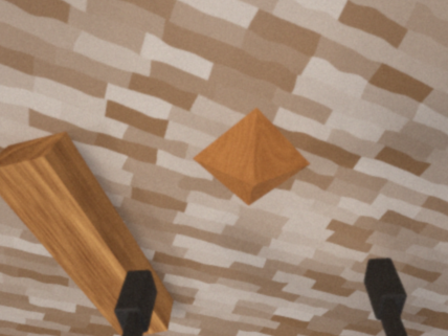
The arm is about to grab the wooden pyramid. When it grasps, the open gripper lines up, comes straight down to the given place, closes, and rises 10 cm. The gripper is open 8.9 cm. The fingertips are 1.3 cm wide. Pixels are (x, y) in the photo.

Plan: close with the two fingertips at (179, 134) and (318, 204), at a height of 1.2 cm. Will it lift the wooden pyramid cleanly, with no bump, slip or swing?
No.
